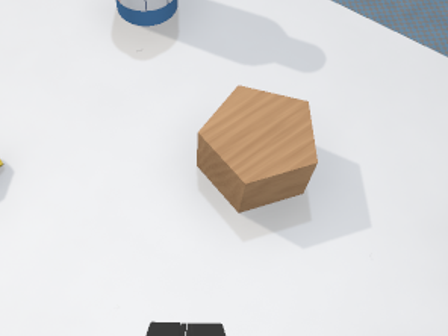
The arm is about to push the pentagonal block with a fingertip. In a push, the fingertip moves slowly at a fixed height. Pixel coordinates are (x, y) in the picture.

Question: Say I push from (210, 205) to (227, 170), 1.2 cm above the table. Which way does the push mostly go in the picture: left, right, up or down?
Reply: up

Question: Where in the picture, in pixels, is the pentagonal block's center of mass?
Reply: (257, 149)

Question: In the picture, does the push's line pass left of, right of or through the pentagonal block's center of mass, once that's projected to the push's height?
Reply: Left of it

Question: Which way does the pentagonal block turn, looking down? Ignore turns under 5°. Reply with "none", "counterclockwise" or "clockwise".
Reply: clockwise
